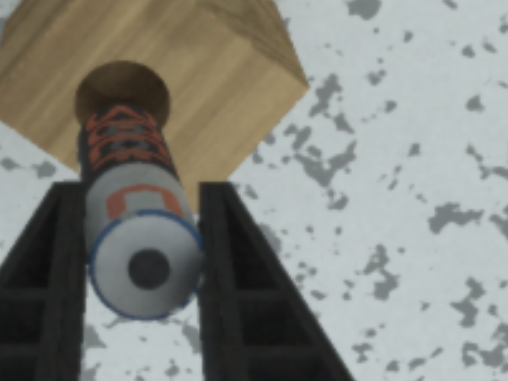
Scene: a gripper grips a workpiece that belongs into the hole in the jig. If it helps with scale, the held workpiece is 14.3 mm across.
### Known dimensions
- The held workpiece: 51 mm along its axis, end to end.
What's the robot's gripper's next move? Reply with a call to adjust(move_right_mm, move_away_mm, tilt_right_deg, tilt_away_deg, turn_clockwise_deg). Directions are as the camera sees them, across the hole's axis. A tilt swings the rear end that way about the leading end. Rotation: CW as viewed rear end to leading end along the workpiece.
adjust(0.5, 0.4, -4, 10, 0)
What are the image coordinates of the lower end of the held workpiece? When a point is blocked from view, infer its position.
(120, 145)
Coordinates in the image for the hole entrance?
(122, 105)
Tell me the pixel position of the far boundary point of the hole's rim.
(123, 148)
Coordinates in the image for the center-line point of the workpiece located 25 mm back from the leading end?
(132, 197)
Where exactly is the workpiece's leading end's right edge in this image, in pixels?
(163, 143)
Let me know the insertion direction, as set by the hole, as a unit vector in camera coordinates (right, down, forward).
[-0.03, -0.35, 0.94]
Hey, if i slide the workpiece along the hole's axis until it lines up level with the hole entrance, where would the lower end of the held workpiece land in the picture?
(119, 103)
